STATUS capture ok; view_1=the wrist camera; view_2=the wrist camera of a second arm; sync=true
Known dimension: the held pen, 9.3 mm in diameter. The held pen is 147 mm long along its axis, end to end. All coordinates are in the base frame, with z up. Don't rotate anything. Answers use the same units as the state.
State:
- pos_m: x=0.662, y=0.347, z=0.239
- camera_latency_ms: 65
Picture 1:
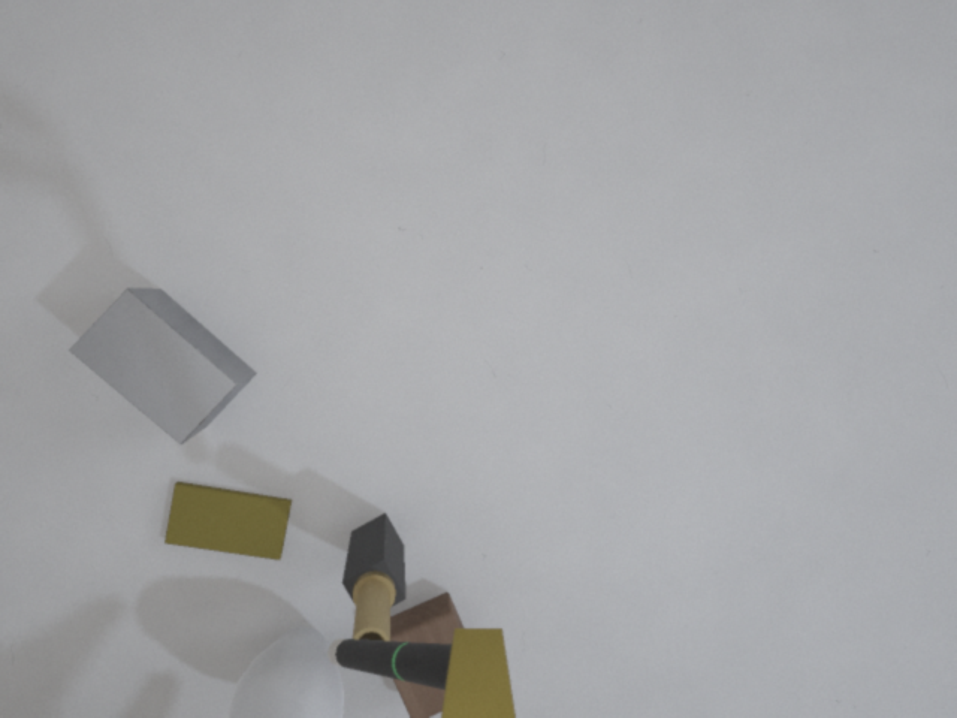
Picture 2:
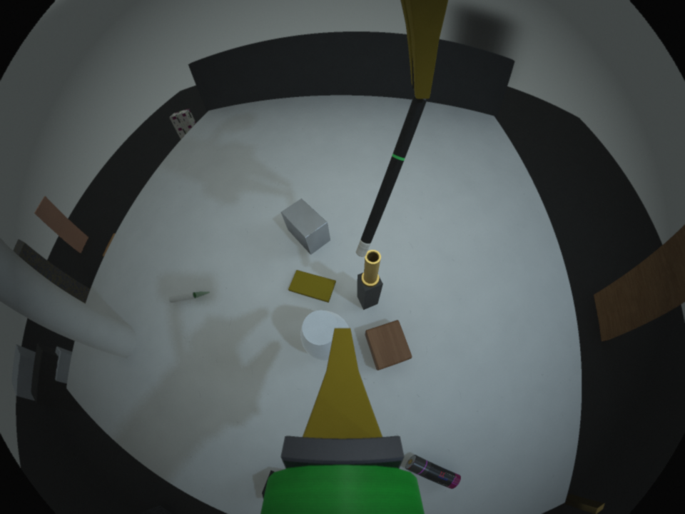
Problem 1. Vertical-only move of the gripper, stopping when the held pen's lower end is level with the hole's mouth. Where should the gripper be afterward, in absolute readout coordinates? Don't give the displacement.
x=0.662, y=0.347, z=0.236
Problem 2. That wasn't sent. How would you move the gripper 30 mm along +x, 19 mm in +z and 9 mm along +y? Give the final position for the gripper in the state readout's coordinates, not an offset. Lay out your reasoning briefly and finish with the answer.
Now at x=0.662, y=0.347, z=0.239
Move by x=0.030, y=0.009, z=0.019
x: 0.662 + 0.030 = 0.692
y: 0.347 + 0.009 = 0.356
z: 0.239 + 0.019 = 0.258
So: x=0.692, y=0.356, z=0.258
